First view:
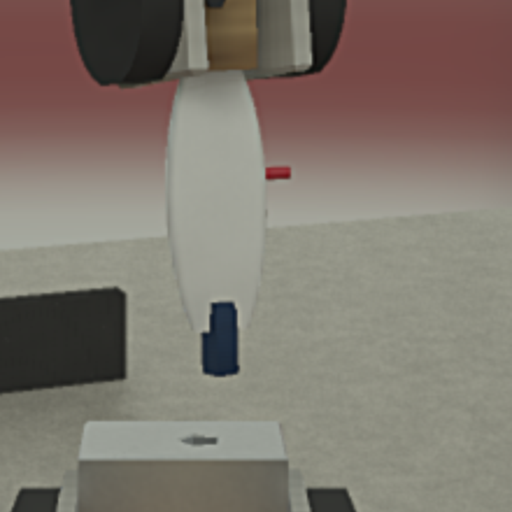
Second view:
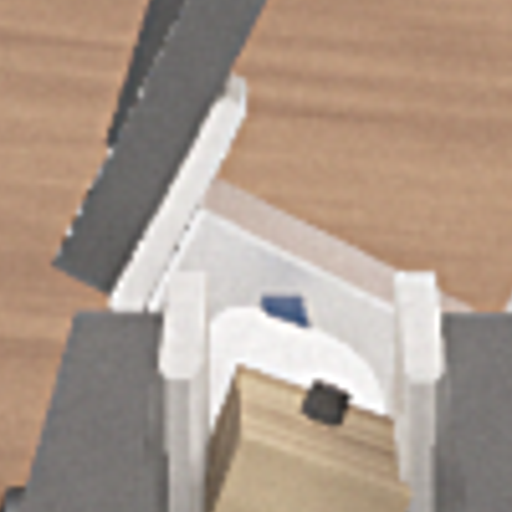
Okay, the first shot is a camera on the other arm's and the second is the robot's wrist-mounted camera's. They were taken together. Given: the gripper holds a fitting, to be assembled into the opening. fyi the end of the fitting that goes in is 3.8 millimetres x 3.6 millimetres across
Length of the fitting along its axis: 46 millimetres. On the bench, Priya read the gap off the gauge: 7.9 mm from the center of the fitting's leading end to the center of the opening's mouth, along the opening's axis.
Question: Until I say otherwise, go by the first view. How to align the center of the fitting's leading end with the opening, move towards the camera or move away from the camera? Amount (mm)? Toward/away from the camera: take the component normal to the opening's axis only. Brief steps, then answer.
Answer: Tip at [221, 373], opening at [200, 439]
Gap along the axis ≈ 7.9 mm
Pushed straight in, it lands at [221, 449]
Its miss has a component of 9.7 px towards the camera
Scale that way ≈ 2.8 px/mm
Offset = 9.7 / 2.8 = 3.5 mm
=> away, 3.5 mm

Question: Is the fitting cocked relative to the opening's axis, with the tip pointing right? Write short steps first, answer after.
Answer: Tip at [221, 373]
30 mm back along its center line: [211, 66]
If it were straight, that would be at [223, 66]
The difference has a component of 11.8 px left
At about 10.54 px/mm, that's 11.8 / 10.54 = 1.1 mm
Its rear end leans asin(1.1 / 30) = 2° that way, so its tip points right
=> yes
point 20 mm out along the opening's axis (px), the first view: [200, 247]
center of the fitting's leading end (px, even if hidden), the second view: [280, 321]
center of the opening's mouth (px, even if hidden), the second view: [285, 367]
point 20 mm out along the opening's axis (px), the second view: [283, 436]
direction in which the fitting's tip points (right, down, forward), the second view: [-0.03, -0.14, 0.99]
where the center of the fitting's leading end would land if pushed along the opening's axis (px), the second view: [281, 298]

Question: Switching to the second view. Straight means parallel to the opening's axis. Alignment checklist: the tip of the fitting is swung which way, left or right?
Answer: left

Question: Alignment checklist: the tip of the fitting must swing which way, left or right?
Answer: right
